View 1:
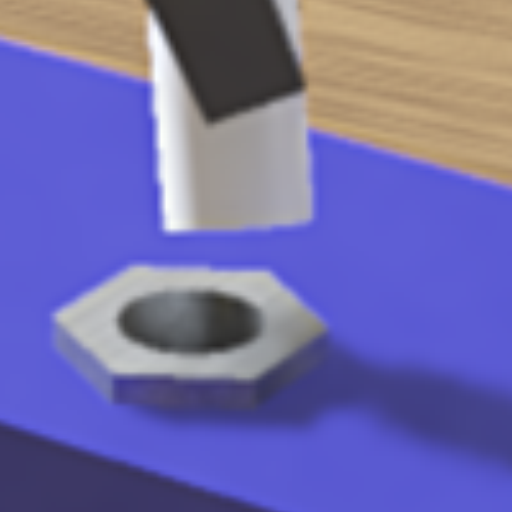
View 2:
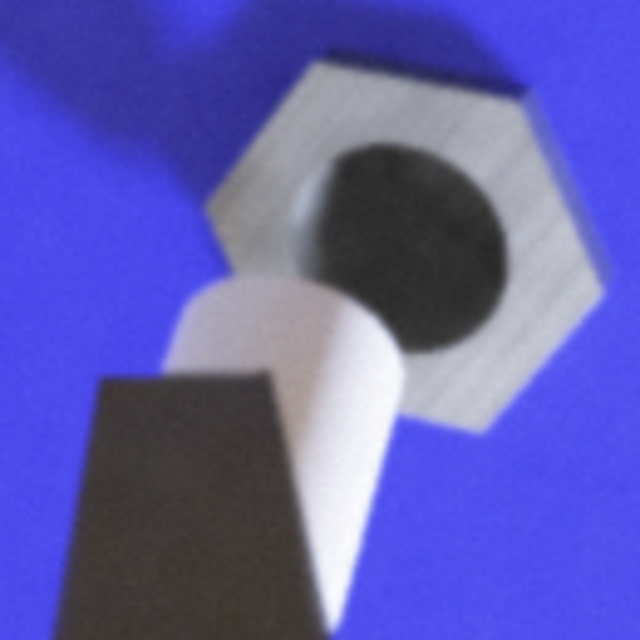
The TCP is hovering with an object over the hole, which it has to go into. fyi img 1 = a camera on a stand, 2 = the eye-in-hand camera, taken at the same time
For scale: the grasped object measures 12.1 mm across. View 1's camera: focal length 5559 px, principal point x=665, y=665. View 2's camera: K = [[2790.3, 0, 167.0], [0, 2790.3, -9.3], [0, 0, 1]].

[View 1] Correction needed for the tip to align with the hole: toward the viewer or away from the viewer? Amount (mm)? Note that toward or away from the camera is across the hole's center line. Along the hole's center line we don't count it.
4 mm toward
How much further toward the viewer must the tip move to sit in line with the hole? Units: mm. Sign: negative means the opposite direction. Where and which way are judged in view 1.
+4
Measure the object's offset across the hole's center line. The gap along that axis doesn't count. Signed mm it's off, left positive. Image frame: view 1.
-4 mm
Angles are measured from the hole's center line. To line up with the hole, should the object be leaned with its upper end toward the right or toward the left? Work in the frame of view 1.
Its upper end should be leaned toward the right.
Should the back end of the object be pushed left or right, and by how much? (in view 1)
Right, 5°
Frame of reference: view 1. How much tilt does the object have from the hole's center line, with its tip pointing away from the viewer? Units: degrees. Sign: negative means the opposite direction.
-21
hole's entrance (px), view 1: x=191, y=321
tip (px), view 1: x=240, y=224
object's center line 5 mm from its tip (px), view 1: x=235, y=163
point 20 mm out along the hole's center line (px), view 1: x=192, y=97
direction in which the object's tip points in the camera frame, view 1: [0.06, 0.99, 0.15]
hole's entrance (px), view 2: x=399, y=249
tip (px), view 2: x=288, y=356
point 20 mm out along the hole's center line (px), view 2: x=278, y=408
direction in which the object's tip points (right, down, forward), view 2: [0.26, -0.63, 0.73]
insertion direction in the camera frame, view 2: [0.36, -0.30, 0.88]
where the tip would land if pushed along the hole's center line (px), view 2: x=329, y=303
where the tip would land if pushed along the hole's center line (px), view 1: x=239, y=301
